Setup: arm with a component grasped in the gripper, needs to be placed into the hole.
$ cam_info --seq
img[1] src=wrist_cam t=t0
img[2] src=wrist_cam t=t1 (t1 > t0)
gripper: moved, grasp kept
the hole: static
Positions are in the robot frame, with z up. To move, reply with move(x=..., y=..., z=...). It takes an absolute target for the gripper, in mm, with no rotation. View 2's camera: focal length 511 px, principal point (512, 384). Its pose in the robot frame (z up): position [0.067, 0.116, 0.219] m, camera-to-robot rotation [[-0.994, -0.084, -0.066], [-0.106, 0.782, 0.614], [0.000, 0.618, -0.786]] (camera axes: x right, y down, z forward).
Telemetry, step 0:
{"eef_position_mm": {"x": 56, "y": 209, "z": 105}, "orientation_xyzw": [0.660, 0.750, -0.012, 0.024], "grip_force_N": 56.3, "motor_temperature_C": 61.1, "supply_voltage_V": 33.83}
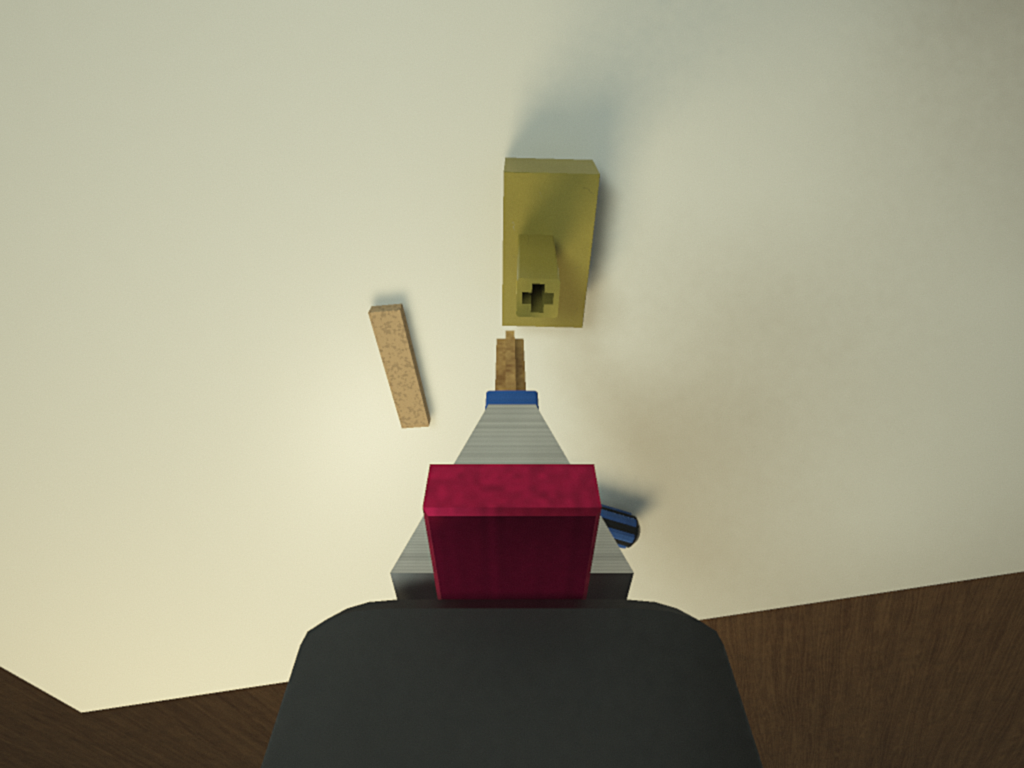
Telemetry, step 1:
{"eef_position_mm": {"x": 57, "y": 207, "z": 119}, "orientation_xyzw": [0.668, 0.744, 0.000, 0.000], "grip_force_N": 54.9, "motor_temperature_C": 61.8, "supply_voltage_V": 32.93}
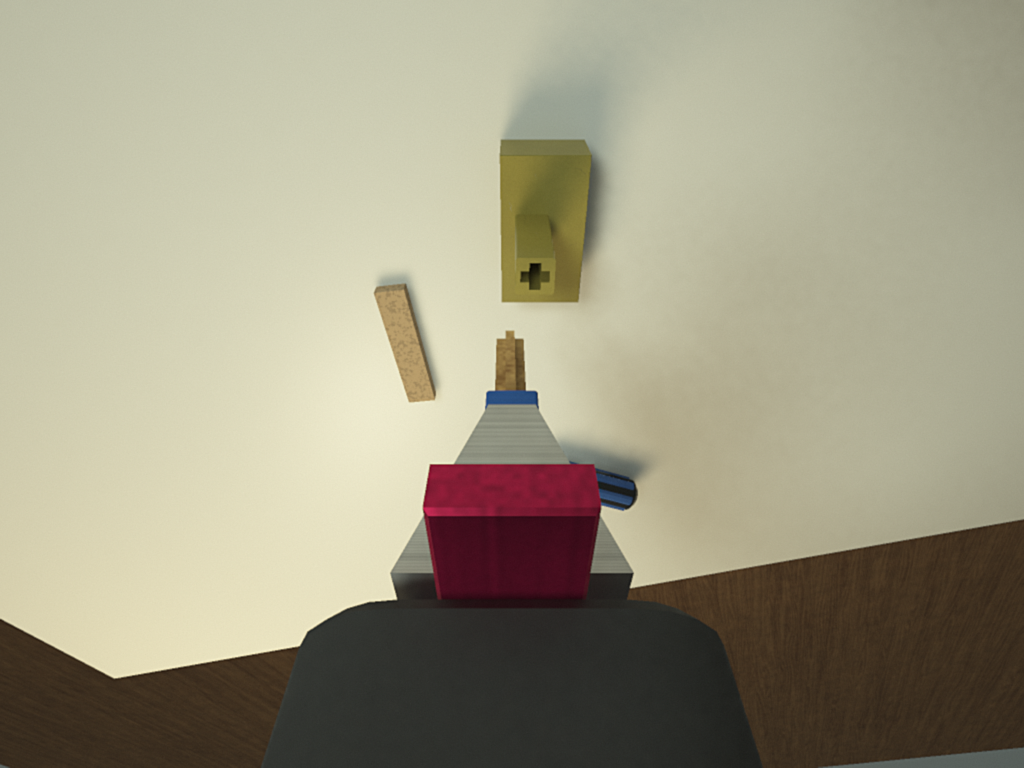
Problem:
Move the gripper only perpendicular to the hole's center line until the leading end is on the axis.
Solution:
move(x=50, y=192, z=119)
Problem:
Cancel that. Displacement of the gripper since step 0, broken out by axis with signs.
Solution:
{"x": 1, "y": -2, "z": 14}
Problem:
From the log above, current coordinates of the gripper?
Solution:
{"x": 57, "y": 207, "z": 119}
